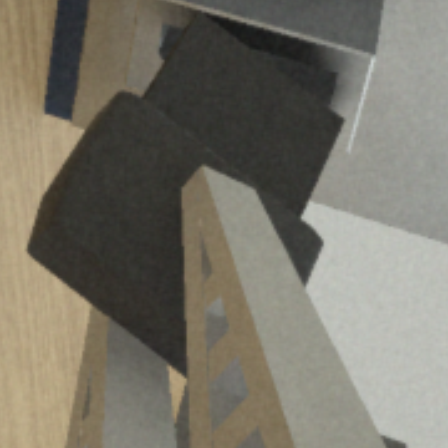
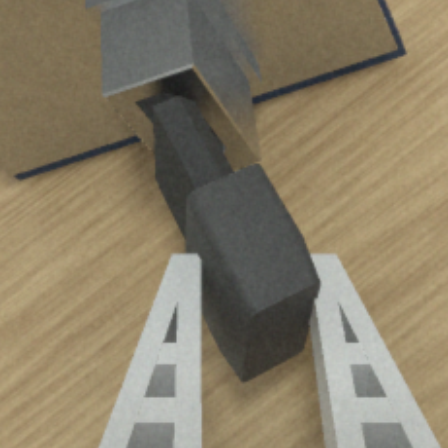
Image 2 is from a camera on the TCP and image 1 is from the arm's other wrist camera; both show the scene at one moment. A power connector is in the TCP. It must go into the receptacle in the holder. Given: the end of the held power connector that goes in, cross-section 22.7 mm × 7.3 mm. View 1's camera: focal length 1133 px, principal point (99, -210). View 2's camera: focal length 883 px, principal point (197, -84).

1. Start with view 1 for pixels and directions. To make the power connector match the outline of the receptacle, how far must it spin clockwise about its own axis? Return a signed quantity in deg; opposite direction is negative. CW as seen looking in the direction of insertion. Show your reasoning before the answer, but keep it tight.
Across its tip, its midline runs from (189, 22) to (331, 129)
Matched to the receptacle, that would run from (181, 40) to (343, 111)
So it's rolled about 23° clockwise
Answer: -23

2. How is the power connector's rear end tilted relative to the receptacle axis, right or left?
left

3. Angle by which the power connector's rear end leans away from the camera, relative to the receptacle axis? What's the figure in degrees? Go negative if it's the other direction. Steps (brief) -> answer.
If it were straight, the power connector would be seen about 35° from end-on
It's seen about 55° from end-on
Its rear end leans 55 - 35 = 20° farther from the camera, so its tip points closer to the camera
Answer: 20

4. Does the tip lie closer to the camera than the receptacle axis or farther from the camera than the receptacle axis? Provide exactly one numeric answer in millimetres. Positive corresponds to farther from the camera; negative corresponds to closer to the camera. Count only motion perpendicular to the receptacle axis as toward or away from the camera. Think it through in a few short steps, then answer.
View 1: tip at (259, 75), receptacle at (243, 72)
View 2: tip at (173, 135), receptacle at (186, 131)
Let g be the gap along the axis, d the offset away from view 1's camera, and s the offset to the right in view 1
s ≈ 2.1 mm
In view 1 it looks -0.4 mm out along the axis: 0.58 g + 0.81 d - 0.01 s = -0.4
In view 2 it looks 0.5 mm out along the axis: 0.83 g - 0.15 d - 0.54 s = 0.5
Solving: g = 1.7 mm, d = -1.7 mm
Answer: -1.7
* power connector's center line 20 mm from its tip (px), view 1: (193, 198)
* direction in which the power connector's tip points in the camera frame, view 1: [0.49, -0.56, 0.67]
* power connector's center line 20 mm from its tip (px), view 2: (229, 240)
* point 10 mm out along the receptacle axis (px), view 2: (191, 184)
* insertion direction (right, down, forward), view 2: [-0.09, -0.67, 0.74]
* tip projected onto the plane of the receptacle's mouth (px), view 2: (172, 127)
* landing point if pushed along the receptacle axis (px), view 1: (262, 68)
